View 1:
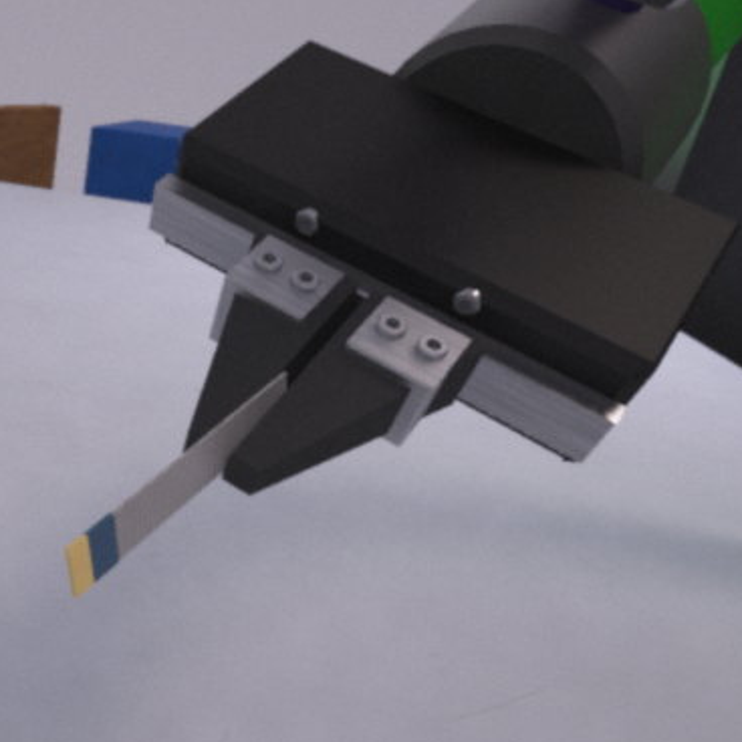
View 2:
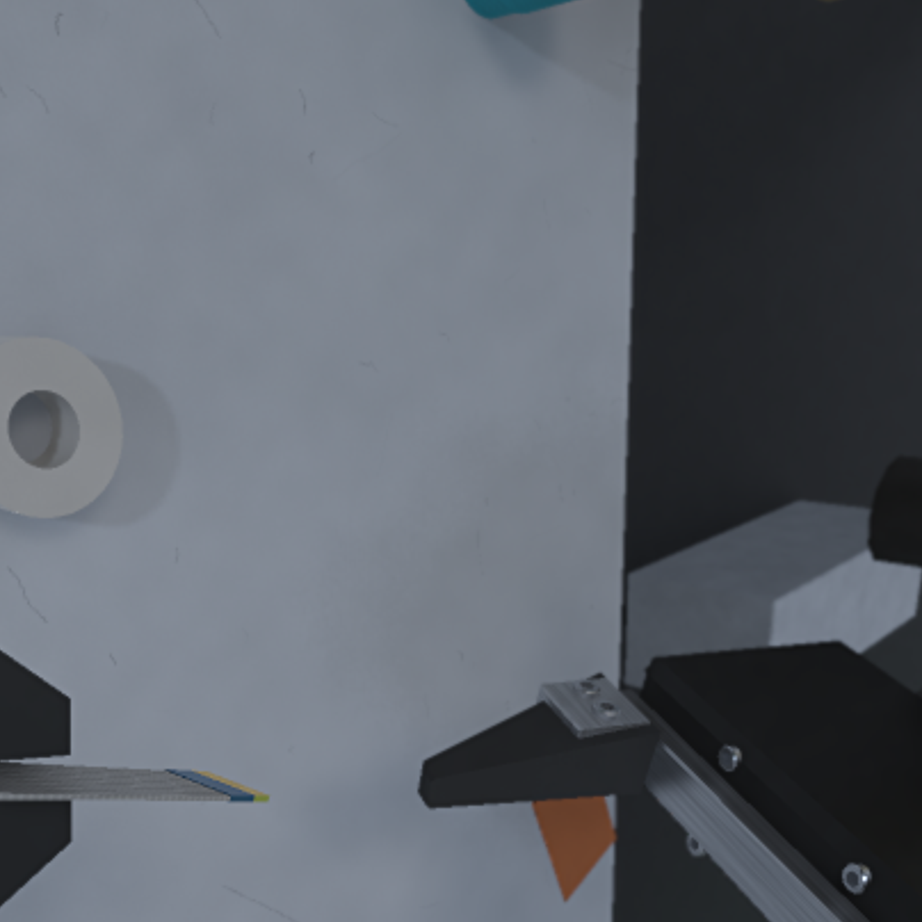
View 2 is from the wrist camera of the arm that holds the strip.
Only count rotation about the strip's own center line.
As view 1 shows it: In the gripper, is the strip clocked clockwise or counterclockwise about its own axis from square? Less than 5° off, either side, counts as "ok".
counterclockwise
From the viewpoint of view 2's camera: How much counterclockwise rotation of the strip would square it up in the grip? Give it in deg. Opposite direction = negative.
17.4
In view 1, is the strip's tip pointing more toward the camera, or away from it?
toward
